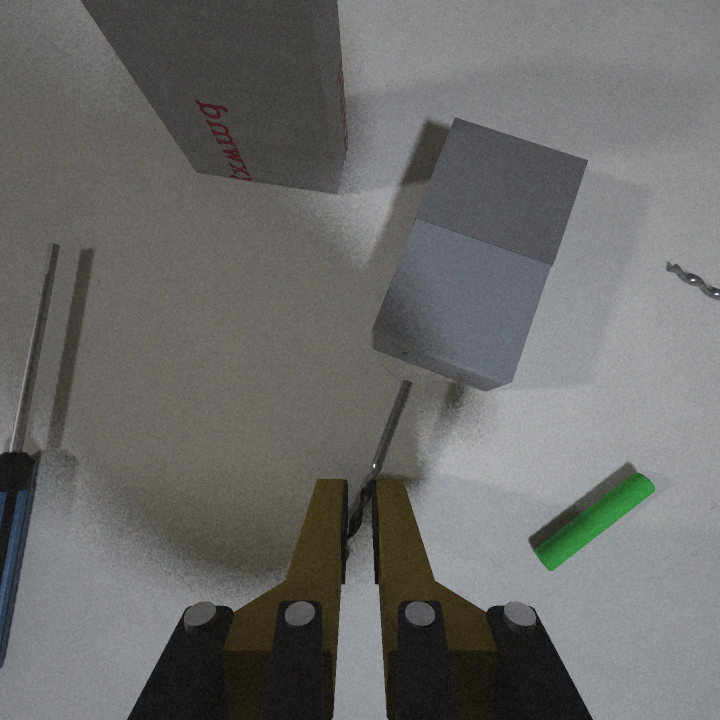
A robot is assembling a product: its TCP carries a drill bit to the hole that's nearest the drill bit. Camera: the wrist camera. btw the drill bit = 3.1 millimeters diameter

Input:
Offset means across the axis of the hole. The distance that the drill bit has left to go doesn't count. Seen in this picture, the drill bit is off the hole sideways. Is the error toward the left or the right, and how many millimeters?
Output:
Toward the right, 2.5 mm
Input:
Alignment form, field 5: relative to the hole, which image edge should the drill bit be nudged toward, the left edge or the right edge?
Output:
Left edge
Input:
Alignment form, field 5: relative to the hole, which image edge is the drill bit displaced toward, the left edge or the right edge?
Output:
Right edge
